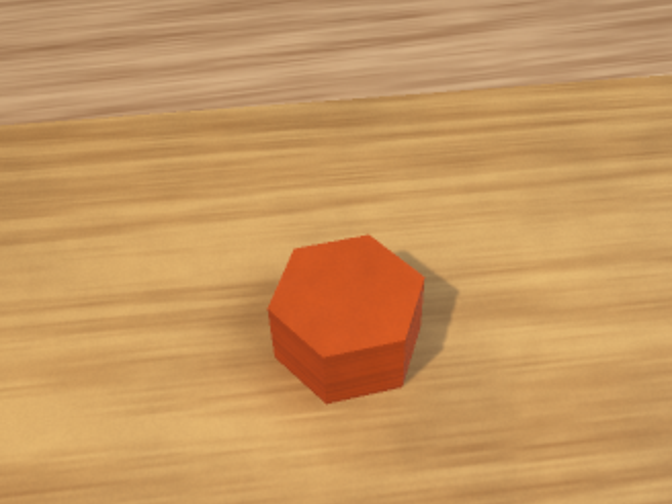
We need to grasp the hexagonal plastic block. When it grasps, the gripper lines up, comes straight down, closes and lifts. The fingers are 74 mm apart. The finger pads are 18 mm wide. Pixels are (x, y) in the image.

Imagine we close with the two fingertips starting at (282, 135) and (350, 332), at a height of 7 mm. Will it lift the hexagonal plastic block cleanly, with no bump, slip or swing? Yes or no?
No
